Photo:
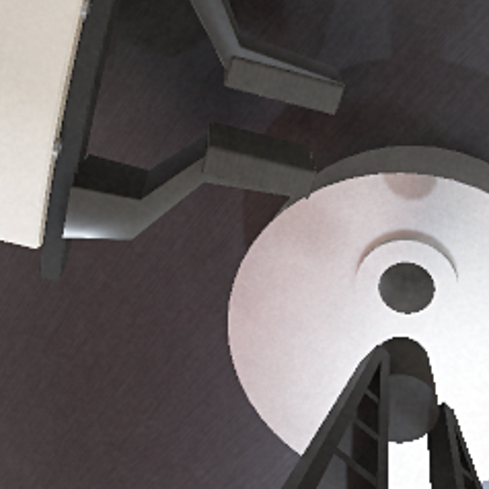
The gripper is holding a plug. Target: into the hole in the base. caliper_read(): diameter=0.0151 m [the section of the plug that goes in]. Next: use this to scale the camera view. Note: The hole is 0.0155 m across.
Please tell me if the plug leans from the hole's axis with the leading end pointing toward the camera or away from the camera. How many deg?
Away, 6°
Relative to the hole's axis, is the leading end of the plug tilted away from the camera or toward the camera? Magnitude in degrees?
Away, 6°
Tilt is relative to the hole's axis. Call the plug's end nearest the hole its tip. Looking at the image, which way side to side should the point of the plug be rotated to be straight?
Right
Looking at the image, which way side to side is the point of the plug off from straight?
Left
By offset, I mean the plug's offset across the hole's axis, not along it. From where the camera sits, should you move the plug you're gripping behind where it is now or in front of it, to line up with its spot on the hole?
In front
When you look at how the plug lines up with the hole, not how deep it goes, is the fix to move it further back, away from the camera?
No
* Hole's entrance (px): (406, 288)
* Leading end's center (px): (400, 362)
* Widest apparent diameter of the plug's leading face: 58 px
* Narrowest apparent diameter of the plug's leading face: 51 px
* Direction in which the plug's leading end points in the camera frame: [-0.02, -0.23, 0.97]
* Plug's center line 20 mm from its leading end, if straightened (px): (390, 411)
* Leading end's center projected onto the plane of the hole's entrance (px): (414, 297)
